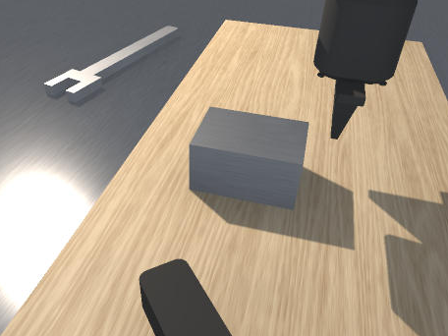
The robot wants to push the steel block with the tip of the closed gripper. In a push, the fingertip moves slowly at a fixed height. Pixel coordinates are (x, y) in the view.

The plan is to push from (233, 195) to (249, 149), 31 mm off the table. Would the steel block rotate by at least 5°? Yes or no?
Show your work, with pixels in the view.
In the view, it goes mostly up.
The center of mass is at (249, 155). Projected to the push's height, it's at (250, 144).
The push's line passes through the center of mass.
Pushing up, through the center of mass, slides it with almost no turn.
Answer: No
